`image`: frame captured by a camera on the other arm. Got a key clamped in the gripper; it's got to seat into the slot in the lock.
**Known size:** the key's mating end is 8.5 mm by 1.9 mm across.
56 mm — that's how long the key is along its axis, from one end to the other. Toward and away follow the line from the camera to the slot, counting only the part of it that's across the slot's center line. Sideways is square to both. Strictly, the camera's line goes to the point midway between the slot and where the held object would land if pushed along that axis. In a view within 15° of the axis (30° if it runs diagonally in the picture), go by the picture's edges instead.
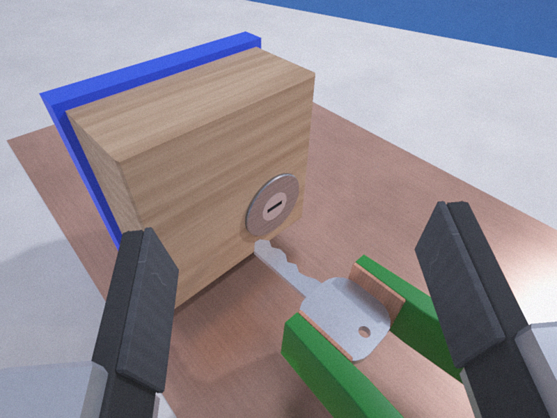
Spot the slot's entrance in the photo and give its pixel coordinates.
(274, 206)
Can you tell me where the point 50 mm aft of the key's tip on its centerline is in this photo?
(360, 331)
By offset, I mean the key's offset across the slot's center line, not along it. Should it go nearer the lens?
No
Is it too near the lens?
Yes
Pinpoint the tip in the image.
(257, 242)
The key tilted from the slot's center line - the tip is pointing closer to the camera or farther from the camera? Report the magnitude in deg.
Closer, 1°
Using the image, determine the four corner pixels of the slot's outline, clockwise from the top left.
(267, 209), (282, 200), (281, 203), (267, 213)
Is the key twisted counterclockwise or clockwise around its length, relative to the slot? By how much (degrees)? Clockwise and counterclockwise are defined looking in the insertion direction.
Clockwise, 4°
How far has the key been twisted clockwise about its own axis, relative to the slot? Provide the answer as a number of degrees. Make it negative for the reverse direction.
4
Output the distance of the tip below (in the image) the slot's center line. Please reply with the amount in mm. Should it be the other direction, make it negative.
16
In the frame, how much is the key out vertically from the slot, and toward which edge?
16 mm, toward the bottom edge
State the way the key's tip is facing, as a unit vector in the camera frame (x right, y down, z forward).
[-0.70, -0.53, 0.49]
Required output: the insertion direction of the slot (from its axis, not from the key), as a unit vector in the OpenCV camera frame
[-0.69, -0.52, 0.50]
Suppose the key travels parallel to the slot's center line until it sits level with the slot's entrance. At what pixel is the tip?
(239, 227)
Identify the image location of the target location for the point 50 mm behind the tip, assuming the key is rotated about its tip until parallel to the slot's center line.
(360, 331)
